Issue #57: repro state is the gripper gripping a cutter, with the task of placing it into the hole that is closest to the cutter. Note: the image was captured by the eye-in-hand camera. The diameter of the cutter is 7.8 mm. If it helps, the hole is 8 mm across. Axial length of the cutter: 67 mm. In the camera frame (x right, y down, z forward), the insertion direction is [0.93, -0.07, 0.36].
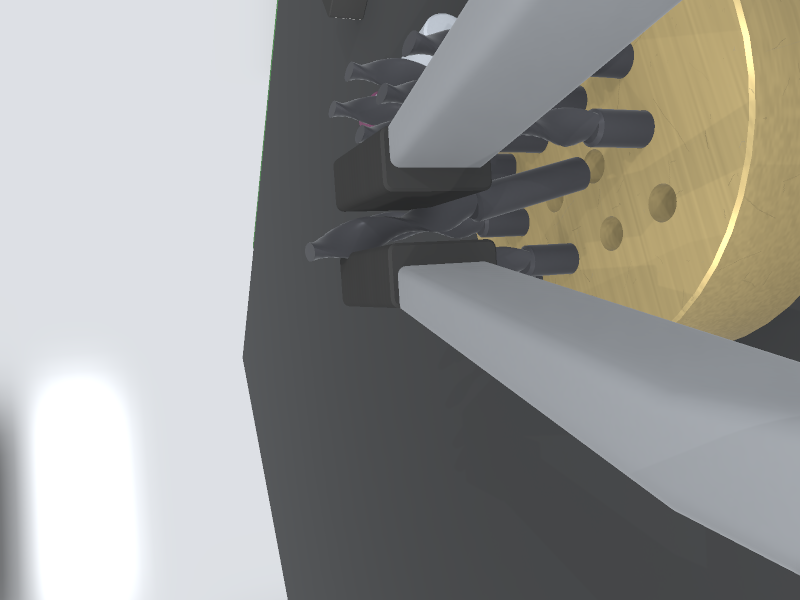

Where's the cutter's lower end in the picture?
[581, 172]
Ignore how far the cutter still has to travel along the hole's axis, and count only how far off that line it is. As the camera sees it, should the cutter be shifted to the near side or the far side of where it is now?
the far side
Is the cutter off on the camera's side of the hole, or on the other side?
the camera's side
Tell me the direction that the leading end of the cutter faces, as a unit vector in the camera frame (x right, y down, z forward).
[0.88, -0.30, 0.36]
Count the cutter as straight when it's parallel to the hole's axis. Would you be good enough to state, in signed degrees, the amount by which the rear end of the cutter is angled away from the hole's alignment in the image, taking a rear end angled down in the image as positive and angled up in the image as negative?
+13°
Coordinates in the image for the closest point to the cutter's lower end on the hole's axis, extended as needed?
[575, 166]
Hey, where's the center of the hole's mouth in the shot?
[593, 166]
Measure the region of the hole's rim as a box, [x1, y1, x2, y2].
[582, 149, 604, 183]
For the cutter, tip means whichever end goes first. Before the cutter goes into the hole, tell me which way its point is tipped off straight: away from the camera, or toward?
Away
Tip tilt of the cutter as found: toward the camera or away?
As found, the tip is tilted 3° away from the camera.
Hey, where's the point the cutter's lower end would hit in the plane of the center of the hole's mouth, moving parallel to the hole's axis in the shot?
[599, 172]
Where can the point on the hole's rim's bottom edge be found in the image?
[592, 183]
